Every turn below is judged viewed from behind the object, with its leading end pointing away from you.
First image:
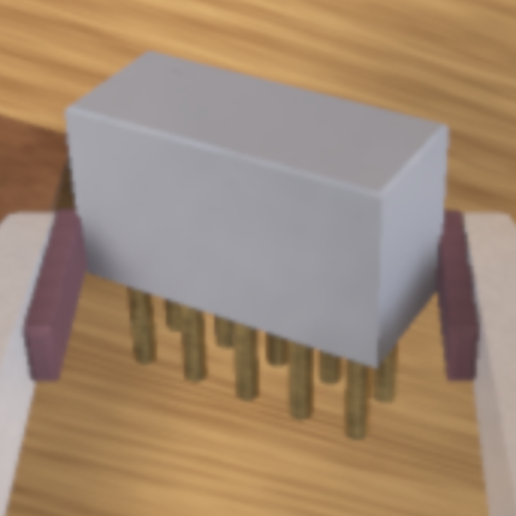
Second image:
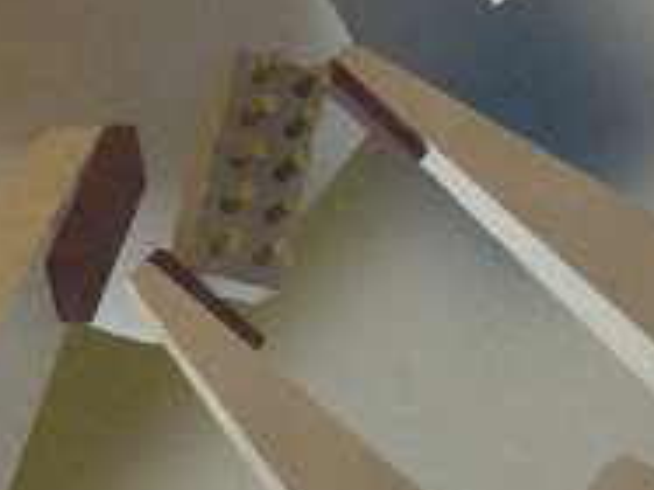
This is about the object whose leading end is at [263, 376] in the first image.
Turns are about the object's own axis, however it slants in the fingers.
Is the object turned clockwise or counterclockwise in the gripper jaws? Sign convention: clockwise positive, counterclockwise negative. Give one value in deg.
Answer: 28
